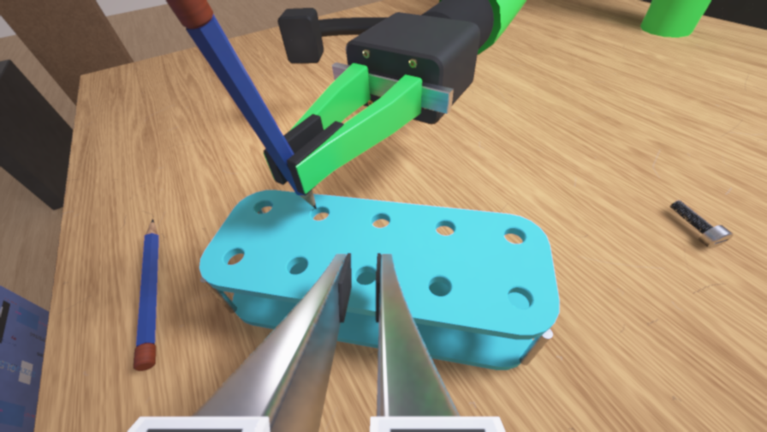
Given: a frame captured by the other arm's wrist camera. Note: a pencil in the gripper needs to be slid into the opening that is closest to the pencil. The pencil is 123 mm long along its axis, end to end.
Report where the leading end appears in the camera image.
(315, 208)

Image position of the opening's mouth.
(319, 213)

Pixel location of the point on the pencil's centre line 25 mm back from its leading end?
(300, 183)

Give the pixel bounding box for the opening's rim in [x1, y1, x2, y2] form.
[310, 206, 328, 220]

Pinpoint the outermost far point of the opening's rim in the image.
(317, 206)

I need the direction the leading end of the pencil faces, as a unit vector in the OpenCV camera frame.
[0.15, 0.51, 0.85]

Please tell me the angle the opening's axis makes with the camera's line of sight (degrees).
44

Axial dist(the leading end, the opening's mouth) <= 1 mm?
Yes

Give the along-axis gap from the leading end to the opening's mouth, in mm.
0.3

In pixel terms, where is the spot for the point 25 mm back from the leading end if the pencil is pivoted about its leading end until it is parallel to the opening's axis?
(306, 177)

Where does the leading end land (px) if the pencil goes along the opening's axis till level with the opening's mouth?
(316, 208)

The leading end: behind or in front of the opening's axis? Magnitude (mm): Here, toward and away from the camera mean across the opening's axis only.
4.4 mm behind

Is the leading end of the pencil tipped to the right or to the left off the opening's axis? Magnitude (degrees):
9 degrees right

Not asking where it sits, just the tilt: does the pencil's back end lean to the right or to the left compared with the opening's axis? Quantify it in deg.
9 degrees left

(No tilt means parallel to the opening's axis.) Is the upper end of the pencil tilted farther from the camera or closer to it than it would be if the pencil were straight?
closer

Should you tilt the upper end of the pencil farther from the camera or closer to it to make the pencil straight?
farther
